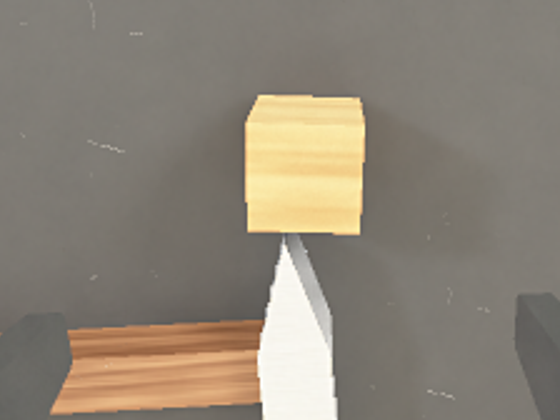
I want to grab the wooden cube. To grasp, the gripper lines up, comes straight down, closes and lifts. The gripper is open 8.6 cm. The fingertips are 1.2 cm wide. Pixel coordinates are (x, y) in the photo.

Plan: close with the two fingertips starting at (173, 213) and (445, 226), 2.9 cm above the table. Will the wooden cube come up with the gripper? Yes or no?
Yes
